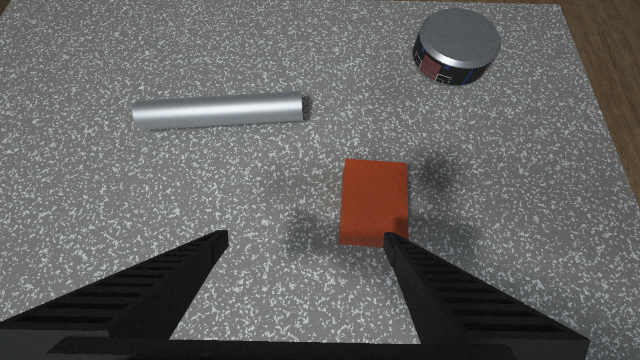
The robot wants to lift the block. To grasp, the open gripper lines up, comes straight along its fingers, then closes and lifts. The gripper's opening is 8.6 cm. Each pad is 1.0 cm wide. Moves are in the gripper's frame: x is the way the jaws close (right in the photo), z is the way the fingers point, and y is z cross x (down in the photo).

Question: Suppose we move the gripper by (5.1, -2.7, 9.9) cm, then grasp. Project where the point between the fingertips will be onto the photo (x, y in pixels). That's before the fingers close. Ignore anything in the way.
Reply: (371, 162)

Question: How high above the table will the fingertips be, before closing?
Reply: 3.1 cm

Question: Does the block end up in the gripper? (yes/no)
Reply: yes

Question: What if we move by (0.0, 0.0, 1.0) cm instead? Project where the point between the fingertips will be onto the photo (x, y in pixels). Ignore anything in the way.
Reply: (306, 231)

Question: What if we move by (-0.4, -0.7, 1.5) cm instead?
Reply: (300, 216)

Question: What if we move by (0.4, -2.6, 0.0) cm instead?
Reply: (313, 194)

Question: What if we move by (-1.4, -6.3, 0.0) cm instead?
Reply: (278, 123)

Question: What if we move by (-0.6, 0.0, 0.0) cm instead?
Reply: (294, 238)

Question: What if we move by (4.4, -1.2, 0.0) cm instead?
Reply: (385, 220)

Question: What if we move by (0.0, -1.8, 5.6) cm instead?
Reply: (310, 183)
